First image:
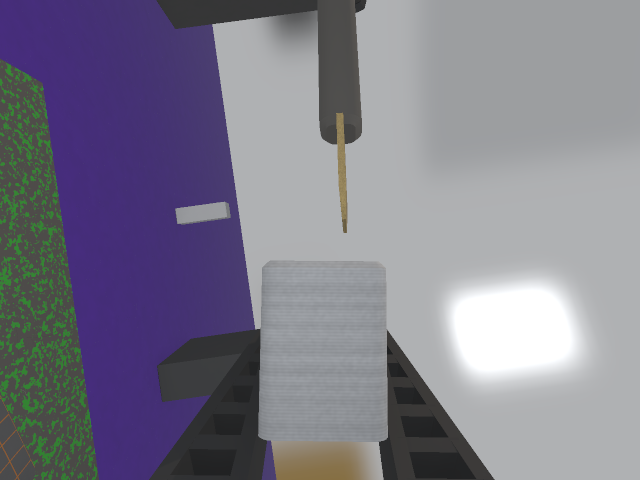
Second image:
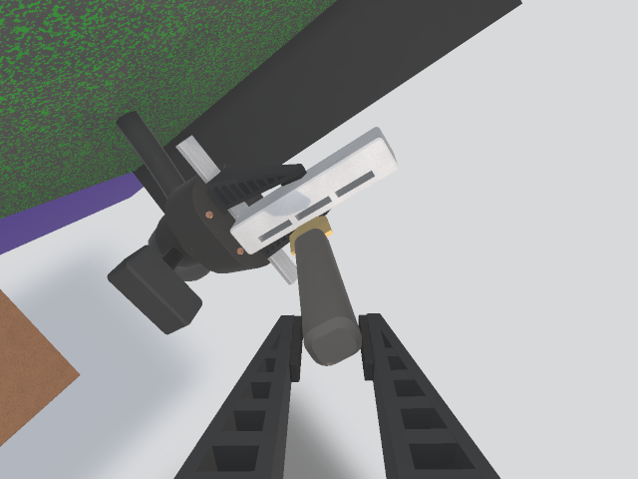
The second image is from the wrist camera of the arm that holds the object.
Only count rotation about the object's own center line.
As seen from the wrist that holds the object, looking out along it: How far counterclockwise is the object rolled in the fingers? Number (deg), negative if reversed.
27
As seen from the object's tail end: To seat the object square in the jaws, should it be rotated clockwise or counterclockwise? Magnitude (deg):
27° clockwise
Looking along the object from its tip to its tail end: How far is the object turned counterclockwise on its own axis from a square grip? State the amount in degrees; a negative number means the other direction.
-27
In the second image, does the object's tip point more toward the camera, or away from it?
Away
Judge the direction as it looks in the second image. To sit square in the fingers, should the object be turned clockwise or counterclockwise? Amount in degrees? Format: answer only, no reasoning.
27° clockwise
